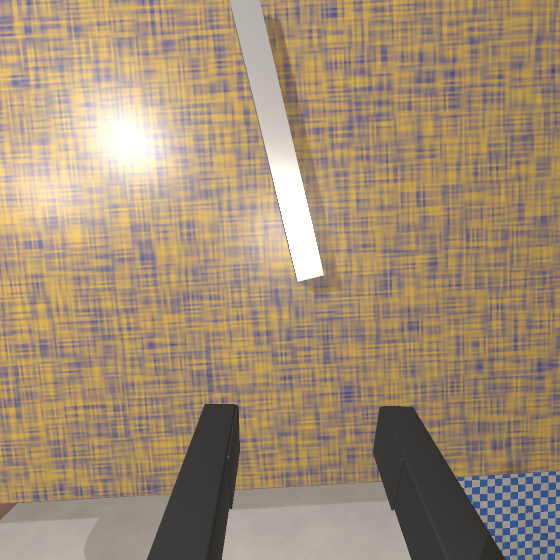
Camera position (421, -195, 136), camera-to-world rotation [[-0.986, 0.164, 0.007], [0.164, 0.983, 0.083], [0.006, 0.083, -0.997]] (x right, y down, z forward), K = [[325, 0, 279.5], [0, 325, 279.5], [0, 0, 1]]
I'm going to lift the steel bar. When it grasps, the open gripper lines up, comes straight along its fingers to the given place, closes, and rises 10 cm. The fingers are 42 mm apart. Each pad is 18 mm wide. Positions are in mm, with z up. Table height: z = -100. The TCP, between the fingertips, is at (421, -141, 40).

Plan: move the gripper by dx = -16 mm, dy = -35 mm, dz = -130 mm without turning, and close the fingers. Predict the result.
It swings in the fingers, since they grip too far from its center of mass.

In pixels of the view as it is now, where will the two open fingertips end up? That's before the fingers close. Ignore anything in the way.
(275, 275) and (335, 276)

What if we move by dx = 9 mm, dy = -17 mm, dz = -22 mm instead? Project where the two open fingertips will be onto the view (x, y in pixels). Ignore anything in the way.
(215, 356) and (328, 358)

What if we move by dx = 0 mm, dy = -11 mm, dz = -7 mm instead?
(236, 385) and (364, 387)
